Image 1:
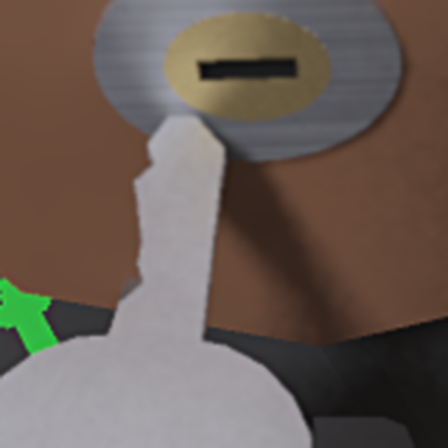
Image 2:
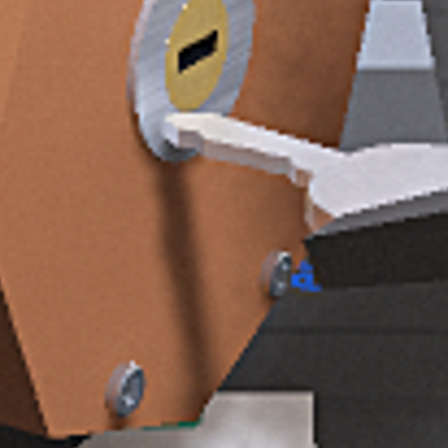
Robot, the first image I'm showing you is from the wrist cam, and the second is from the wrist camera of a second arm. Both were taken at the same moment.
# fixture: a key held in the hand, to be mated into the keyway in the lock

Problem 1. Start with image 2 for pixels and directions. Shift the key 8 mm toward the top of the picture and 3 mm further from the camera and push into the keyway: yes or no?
No. Tilt the key's tail end 3 degrees toward the top of the picture and 3 degrees further from the camera, pivoting on its tip. Turn it 3 degrees anticlockwise, as seen from its tail end. Then make that move, and push it straight in.
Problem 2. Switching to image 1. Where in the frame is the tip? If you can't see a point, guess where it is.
(183, 123)
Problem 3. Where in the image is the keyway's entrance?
(247, 68)
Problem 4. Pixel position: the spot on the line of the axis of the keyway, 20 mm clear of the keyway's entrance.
(241, 280)
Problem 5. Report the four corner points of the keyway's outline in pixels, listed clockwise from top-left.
(195, 59), (296, 56), (298, 78), (199, 81)
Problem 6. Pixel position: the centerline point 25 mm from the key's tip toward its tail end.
(147, 393)
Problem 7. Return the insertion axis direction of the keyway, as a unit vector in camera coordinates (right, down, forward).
[0.00, -0.83, 0.55]
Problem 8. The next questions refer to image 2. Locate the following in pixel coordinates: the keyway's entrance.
(197, 51)
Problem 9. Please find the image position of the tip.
(169, 124)
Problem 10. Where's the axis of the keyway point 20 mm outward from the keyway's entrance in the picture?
(360, 86)
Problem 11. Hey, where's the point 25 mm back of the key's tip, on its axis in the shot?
(368, 185)
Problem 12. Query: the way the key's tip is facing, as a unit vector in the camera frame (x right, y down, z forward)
[-0.88, -0.19, 0.44]
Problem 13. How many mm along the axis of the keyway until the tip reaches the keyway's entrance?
0 mm
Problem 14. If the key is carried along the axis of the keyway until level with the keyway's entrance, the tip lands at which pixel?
(167, 123)
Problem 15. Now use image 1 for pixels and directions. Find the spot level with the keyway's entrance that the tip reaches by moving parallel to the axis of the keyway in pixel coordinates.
(183, 120)
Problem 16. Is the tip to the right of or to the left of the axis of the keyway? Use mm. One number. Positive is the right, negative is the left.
-5
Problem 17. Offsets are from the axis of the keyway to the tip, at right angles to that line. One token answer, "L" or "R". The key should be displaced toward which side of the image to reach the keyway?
R
